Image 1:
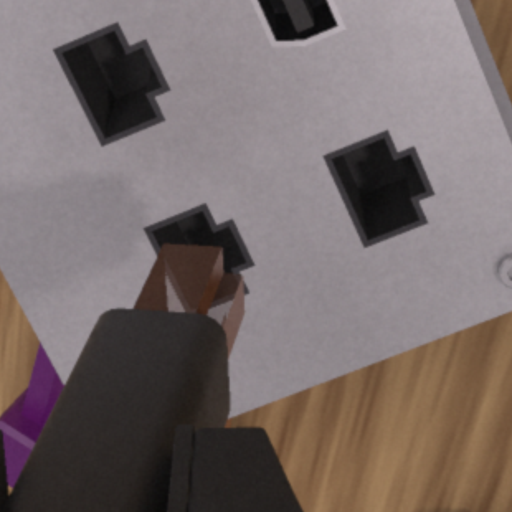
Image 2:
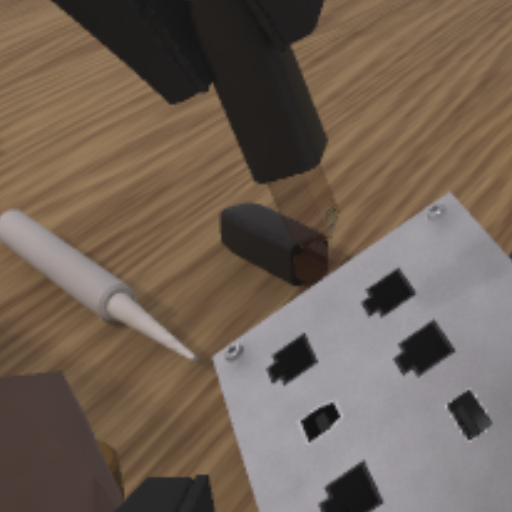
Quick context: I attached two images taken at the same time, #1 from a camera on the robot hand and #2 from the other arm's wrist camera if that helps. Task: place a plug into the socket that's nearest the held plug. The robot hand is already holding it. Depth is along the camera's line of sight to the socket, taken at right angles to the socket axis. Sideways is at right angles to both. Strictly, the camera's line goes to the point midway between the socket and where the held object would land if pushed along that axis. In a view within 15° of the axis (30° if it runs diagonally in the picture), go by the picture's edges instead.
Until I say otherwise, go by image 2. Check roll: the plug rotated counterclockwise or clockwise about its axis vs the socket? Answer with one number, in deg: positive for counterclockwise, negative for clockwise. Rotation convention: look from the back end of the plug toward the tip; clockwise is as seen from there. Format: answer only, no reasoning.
-21.9
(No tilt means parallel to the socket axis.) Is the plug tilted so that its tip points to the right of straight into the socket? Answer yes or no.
no
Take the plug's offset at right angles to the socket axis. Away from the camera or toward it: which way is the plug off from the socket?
toward
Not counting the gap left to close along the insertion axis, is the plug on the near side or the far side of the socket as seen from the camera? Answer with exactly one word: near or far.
near
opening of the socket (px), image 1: [196, 260]
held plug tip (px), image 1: [196, 289]
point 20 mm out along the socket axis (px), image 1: [190, 334]
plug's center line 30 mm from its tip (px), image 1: [127, 453]
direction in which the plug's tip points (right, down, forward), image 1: [0.18, -0.45, 0.87]
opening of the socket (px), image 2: [390, 292]
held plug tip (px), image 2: [320, 229]
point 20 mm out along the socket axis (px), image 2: [340, 221]
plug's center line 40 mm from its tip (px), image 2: [244, 44]
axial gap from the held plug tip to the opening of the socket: 24 mm
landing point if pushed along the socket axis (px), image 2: [383, 316]
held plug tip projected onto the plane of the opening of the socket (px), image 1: [203, 204]
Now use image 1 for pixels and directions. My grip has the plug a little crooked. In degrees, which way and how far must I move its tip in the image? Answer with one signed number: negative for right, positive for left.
9.6°
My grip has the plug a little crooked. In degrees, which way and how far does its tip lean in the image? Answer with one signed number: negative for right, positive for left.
-9.6°
